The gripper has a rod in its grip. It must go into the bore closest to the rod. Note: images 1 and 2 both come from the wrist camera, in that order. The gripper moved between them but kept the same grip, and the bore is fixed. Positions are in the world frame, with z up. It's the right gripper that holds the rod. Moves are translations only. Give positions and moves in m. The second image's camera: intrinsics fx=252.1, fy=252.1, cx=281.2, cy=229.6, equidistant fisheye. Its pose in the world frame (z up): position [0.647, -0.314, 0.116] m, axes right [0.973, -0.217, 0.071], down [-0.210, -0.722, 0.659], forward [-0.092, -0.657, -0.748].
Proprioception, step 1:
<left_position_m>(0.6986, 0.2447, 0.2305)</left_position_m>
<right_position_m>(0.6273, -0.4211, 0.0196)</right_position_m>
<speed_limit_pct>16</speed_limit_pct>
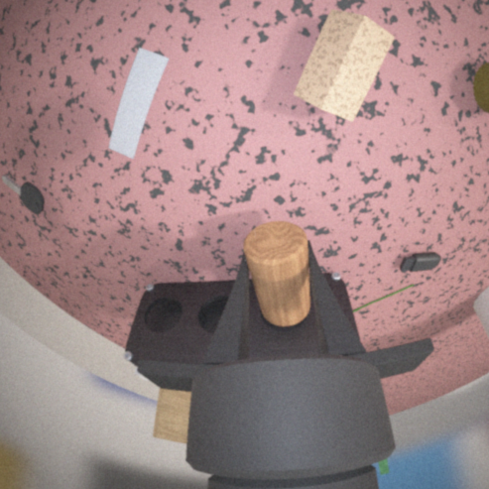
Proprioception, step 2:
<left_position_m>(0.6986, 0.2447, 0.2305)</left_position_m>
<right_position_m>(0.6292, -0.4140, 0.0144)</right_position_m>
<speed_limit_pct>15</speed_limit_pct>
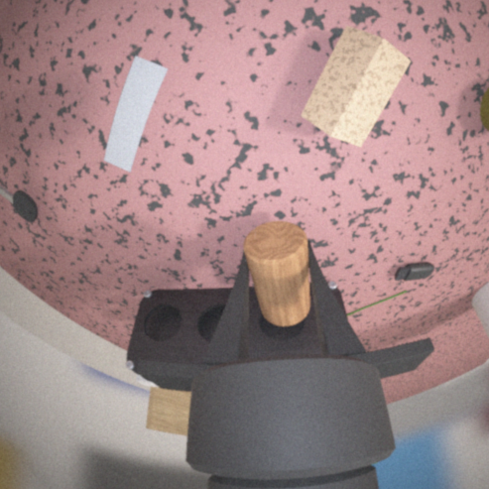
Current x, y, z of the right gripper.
(0.6292, -0.4140, 0.0144)
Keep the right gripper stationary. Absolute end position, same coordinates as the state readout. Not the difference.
(0.6292, -0.4140, 0.0144)
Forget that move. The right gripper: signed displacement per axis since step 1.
(0.0019, 0.0071, -0.0052)
